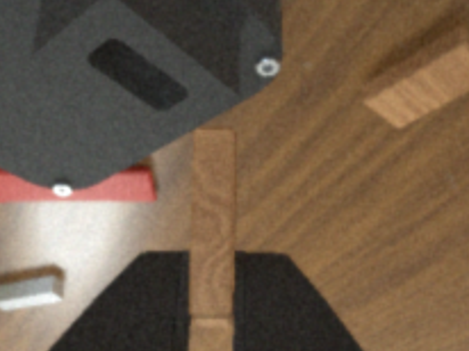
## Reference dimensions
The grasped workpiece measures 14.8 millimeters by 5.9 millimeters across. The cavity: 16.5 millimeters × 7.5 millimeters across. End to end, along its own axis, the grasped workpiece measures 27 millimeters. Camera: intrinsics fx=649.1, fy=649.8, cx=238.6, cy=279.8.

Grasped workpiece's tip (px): [216, 144]
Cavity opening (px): [139, 77]
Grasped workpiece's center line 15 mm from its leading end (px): [214, 243]
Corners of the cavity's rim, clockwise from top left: [81, 59], [113, 34], [193, 94], [161, 113]
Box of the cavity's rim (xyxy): [81, 34, 193, 113]
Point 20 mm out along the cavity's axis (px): [130, 185]
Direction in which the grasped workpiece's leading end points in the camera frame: [0.02, -0.99, 0.15]
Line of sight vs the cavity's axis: 48 deg
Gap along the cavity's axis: 12.7 mm
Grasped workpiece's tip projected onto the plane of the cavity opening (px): [218, 77]
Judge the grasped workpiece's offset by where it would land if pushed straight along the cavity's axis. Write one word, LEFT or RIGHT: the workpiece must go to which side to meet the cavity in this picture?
LEFT
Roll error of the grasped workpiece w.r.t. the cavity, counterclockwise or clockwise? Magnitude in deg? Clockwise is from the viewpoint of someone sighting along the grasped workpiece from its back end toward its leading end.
41 deg clockwise
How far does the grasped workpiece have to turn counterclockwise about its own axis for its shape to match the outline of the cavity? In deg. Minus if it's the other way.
41
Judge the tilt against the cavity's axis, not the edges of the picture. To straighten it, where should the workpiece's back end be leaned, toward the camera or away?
It should be leaned toward the camera.
